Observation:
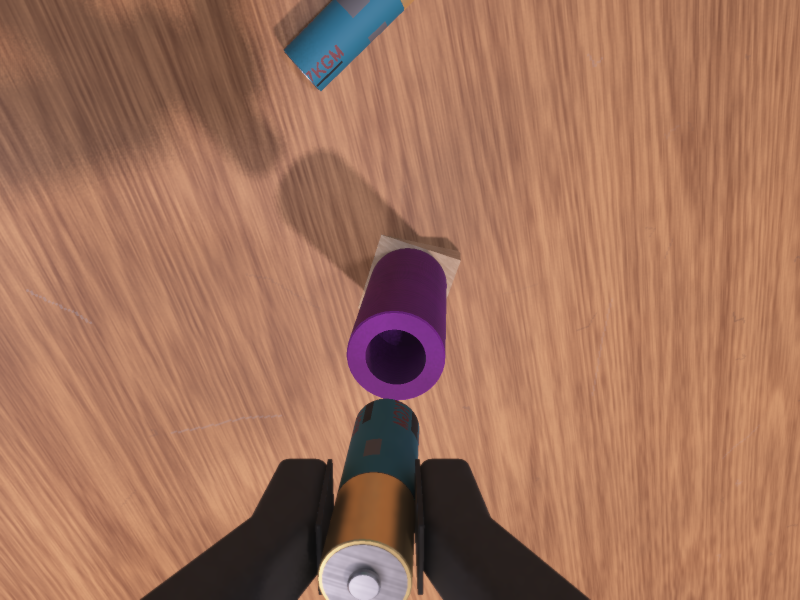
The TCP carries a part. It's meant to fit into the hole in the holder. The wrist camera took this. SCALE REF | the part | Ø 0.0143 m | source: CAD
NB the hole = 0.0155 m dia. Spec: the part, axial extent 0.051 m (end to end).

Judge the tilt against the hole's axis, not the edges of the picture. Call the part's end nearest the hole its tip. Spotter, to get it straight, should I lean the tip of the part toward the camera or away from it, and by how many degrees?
Toward the camera, 5°
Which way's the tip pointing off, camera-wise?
Away from the camera.
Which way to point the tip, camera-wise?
Toward the camera.
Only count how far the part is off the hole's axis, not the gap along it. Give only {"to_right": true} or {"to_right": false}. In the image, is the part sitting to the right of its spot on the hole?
{"to_right": true}
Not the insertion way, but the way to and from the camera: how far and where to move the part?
4.0 mm closer to the camera
